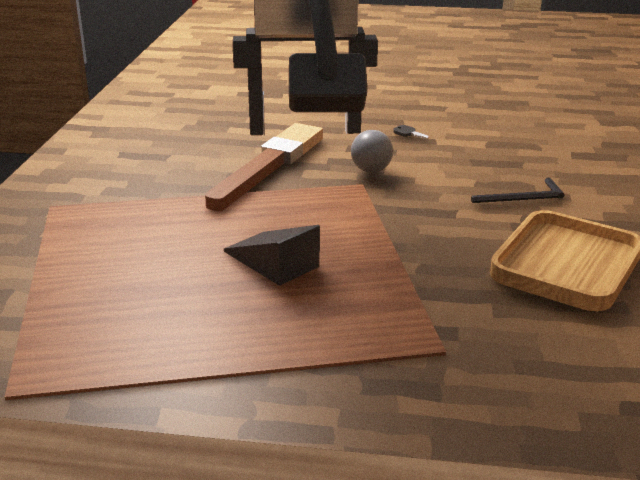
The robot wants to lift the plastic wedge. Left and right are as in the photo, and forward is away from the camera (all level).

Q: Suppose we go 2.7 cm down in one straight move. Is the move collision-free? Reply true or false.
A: true
